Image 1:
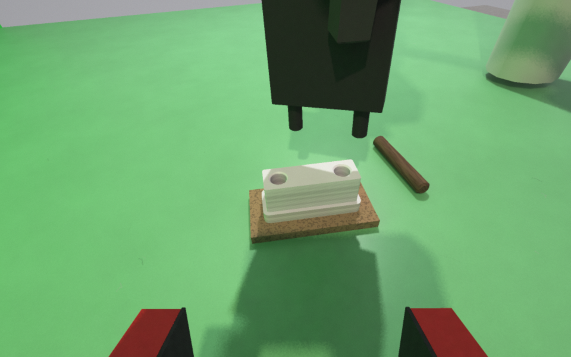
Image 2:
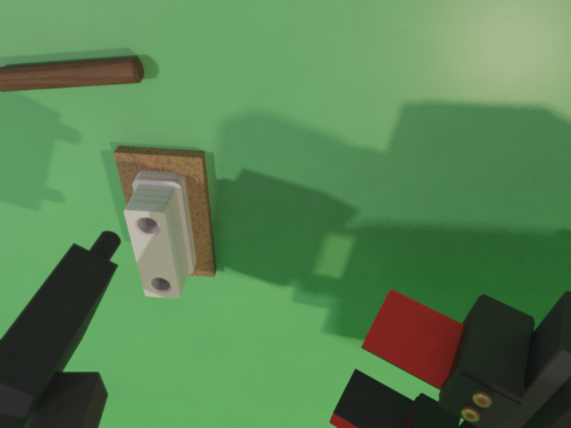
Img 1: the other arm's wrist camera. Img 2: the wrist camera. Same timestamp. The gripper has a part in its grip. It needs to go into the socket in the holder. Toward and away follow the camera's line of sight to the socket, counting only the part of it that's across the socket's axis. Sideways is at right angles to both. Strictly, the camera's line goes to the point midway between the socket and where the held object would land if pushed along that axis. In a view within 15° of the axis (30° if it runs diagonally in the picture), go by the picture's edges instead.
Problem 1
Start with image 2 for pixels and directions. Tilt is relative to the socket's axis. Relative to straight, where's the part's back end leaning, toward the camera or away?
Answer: It's leaning away from the camera.
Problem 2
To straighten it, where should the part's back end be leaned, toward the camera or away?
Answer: It should be leaned toward the camera.
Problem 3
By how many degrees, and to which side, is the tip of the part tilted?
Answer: 5° to the right
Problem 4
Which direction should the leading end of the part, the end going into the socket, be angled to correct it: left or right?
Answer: left
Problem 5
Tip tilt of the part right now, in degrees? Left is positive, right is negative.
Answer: -5°
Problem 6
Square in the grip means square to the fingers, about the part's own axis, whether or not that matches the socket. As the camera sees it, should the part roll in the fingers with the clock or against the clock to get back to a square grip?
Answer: against the clock
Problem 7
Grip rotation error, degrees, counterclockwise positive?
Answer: -28°
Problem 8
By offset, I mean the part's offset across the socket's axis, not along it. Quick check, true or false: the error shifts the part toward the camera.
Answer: True
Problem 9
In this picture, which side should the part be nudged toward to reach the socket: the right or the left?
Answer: It should be nudged toward the right.
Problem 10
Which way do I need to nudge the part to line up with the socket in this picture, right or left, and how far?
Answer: Right, 16 mm
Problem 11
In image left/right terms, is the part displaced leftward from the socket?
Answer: Yes
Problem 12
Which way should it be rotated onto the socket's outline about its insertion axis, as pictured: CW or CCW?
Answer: CCW
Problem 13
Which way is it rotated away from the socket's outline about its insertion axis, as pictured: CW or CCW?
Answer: CW
